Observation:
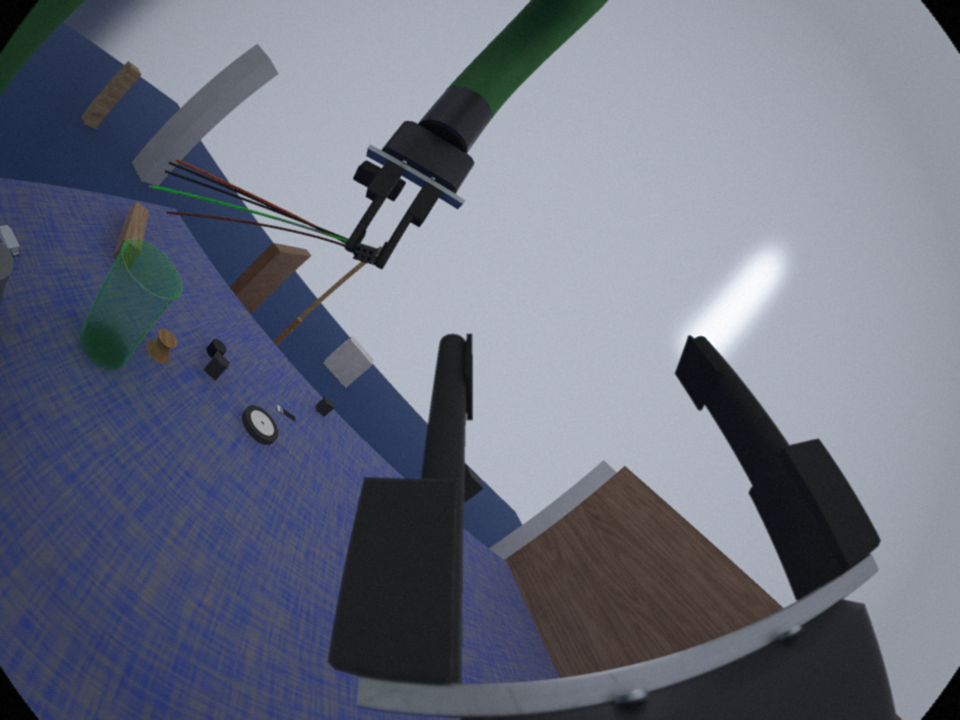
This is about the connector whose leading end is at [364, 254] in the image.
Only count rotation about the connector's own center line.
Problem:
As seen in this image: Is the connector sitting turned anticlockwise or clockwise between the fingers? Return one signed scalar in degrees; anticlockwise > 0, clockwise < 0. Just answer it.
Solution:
11
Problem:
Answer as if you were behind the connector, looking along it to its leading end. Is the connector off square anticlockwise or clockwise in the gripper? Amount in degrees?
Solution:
11° clockwise
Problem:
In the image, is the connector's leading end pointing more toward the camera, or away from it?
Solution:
toward
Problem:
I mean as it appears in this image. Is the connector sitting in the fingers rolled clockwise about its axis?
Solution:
no
